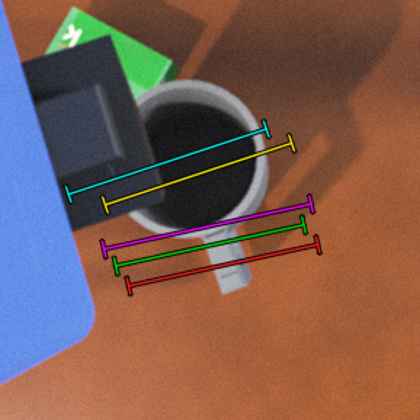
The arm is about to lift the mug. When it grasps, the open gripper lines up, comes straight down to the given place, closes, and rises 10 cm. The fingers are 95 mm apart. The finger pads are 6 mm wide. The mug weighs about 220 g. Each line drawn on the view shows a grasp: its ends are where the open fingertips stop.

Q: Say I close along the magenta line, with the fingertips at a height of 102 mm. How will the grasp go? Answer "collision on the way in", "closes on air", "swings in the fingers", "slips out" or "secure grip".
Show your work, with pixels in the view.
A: Open fingertips: [103, 249] and [311, 203]
Way in: clear.
The fingers overlap it by 3 mm from their tips.
They meet a corner or a slope.
That's too steep for friction to hold.
Answer: slips out
